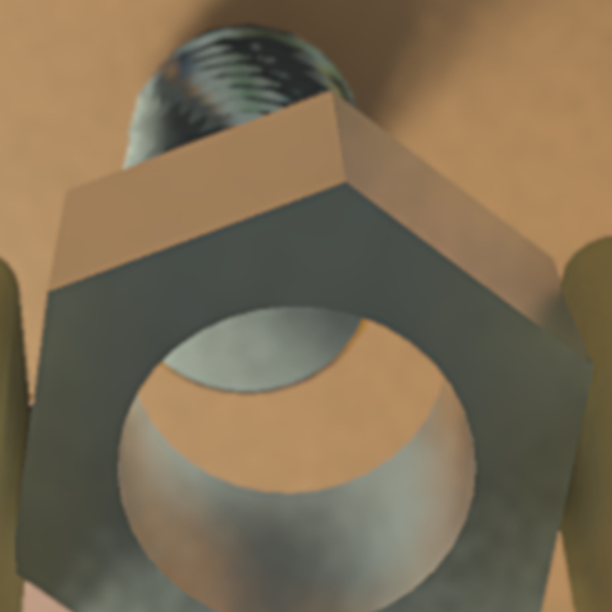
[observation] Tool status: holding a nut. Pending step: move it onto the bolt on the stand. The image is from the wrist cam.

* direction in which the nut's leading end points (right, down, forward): [0.05, -0.30, 0.95]
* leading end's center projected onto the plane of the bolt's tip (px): [285, 278]
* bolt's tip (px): [245, 276]
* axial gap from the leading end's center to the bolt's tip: 1.0 cm
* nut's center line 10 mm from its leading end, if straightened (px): [290, 436]
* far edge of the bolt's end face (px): [247, 390]
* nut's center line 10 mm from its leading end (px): [293, 436]
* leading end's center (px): [287, 350]
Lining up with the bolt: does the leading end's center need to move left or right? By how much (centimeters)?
0.2 cm left
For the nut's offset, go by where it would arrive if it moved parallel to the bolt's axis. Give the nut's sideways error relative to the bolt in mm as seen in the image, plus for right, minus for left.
+2 mm
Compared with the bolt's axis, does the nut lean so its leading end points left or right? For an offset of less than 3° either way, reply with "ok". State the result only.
ok
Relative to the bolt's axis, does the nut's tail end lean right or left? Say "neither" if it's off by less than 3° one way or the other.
neither
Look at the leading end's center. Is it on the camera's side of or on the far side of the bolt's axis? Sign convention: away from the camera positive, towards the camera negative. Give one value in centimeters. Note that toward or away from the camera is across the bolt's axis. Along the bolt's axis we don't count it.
0.0
